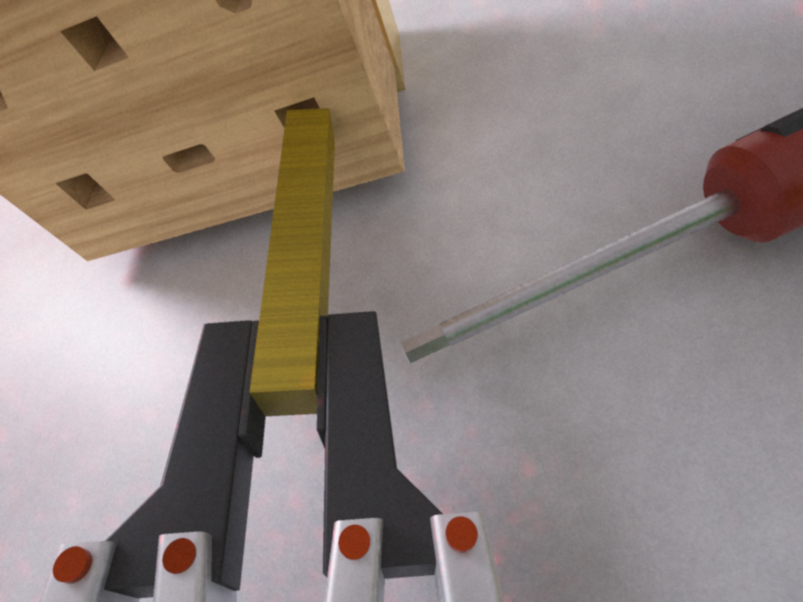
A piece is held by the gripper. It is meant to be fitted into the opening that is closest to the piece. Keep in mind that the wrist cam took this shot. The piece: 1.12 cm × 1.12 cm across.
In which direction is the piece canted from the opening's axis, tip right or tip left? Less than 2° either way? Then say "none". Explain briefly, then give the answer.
Tip at (311, 127)
50 mm back along its center line: (299, 273)
If it were straight, that would be at (301, 270)
The difference has a component of 1.9 px left
At about 4.74 px/mm, that's 1.9 / 4.74 = 0.4 mm
Its back end leans asin(0.4 / 50) = 0° that way
Answer: none
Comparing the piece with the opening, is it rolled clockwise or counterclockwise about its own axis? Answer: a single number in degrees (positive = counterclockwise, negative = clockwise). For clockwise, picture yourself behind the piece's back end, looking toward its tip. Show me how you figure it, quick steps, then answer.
Across its tip, its midline runs from (291, 128) to (332, 126)
Matched to the opening, that would run from (292, 133) to (330, 121)
So it's rolled about 16° clockwise
Answer: -16
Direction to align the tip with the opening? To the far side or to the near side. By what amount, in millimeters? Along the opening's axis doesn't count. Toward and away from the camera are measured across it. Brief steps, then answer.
Tip at (311, 127), opening at (303, 122)
Gap along the axis ≈ 1.3 mm
Pushed straight in, it lands at (311, 124)
Its miss has a component of 1.3 px to the far side
Scale that way ≈ 3.14 px/mm
Offset = 1.3 / 3.14 = 0.4 mm
Answer: Near side, 0.4 mm
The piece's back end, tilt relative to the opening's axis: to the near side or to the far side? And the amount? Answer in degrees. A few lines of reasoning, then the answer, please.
If it were straight, the piece would be seen about 36° from end-on
It's seen about 37° from end-on
Its back end leans 37 - 36 = 1° to the far side, so its tip points to the near side
Answer: Far side, 1°
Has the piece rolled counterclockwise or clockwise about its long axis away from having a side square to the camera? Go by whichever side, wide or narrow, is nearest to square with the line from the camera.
Counterclockwise
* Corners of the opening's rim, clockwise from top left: (273, 110), (314, 97), (332, 133), (294, 144)
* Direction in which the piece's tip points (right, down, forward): [-0.04, -0.82, 0.57]
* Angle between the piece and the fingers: 2°
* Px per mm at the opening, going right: 3.8
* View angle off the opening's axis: 35°
